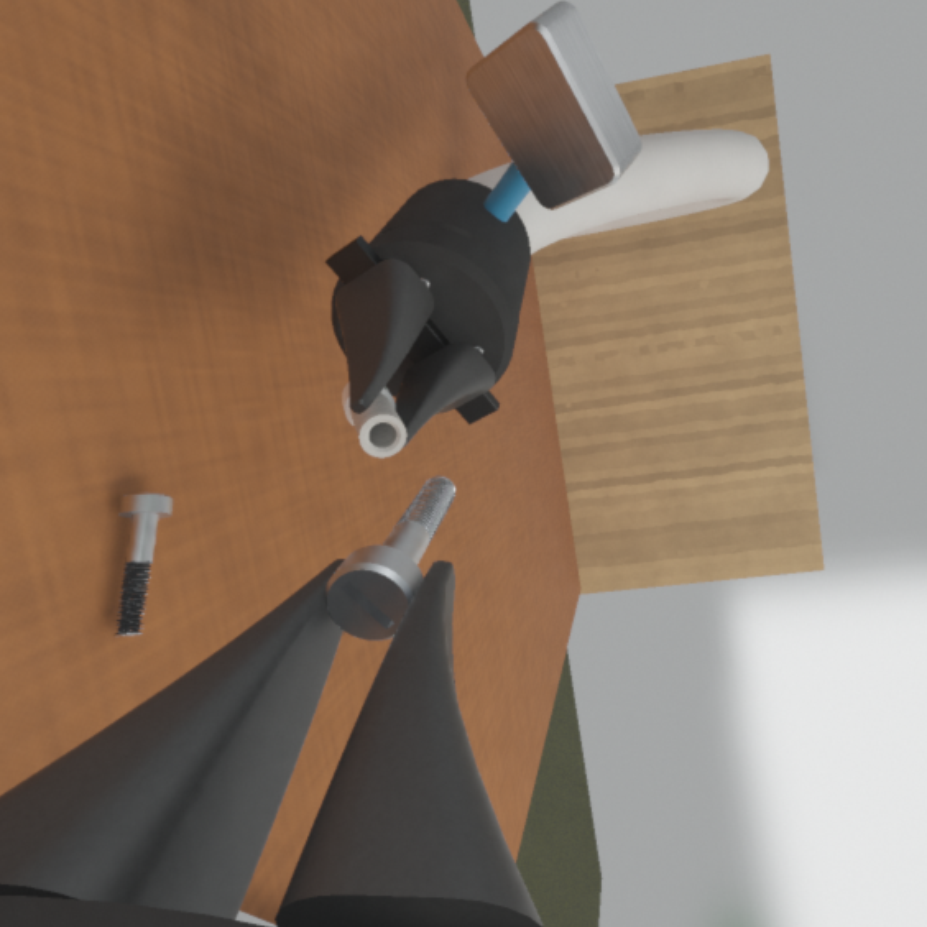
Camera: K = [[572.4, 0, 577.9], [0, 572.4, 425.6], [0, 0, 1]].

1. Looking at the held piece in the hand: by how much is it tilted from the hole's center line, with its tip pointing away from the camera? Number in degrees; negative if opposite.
11
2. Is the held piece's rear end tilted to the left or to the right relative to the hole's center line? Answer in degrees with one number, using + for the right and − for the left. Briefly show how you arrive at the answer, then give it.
Tip at [440, 490]
30 mm back along its center line: [400, 553]
If it were straight, that would be at [474, 549]
The difference has a component of 67.6 px to the left
At about 5.35 px/mm, that's 67.6 / 5.35 = 12.6 mm
Its rear end leans asin(12.6 / 30) = 25° that way, so its tip points to the right
Final answer: -25
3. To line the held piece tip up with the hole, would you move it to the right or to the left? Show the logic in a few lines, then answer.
Tip at [440, 490], hole at [383, 436]
Gap along the axis ≈ 45.3 mm
Pushed straight in, it lands at [406, 432]
Its miss has a component of 22.5 px to the right
Scale that way ≈ 3.38 px/mm
Offset = 22.5 / 3.38 = 6.7 mm
Final answer: left
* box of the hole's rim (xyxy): [369, 423, 397, 449]
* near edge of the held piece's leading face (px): [434, 476]
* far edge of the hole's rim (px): [389, 447]
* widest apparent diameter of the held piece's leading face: 32 px
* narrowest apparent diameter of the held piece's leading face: 28 px
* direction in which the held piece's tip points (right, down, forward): [0.03, -0.30, 0.95]
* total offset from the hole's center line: 7.0 mm
